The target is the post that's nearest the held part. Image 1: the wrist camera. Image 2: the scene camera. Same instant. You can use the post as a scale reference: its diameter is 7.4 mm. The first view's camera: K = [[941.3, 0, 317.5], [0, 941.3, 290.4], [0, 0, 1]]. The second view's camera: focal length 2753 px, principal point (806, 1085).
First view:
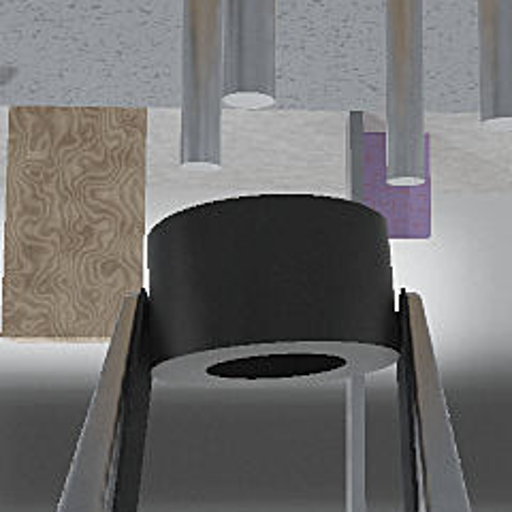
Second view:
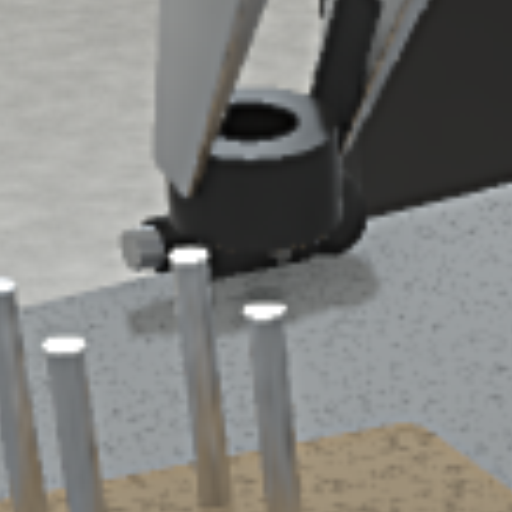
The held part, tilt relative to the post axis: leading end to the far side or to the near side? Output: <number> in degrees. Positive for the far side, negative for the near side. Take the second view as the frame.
9
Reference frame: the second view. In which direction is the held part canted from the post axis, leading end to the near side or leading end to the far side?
Far side
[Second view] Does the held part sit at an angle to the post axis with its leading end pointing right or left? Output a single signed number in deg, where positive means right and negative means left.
-1
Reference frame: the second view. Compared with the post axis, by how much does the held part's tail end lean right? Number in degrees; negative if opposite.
1
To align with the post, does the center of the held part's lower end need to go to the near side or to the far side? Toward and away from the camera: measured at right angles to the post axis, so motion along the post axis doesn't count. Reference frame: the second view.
Far side
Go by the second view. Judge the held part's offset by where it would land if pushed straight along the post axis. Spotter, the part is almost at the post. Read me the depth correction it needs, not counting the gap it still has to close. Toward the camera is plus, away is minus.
-5.6 mm
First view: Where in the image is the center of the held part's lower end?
(268, 235)
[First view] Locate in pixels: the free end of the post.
(248, 100)
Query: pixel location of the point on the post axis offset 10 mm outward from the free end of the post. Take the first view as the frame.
(248, 168)
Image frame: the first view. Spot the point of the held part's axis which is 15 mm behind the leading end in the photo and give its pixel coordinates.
(275, 342)
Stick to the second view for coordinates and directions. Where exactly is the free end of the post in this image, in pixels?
(264, 310)
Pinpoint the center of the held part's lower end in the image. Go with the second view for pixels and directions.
(256, 214)
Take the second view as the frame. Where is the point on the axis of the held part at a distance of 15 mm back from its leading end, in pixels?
(250, 138)
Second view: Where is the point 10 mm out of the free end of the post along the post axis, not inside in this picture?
(259, 259)
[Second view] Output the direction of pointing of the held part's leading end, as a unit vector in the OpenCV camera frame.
[-0.06, 0.74, 0.67]
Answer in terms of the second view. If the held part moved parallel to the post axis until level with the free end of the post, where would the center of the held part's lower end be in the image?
(266, 319)
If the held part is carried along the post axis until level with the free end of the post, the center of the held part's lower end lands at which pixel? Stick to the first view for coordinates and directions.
(269, 90)
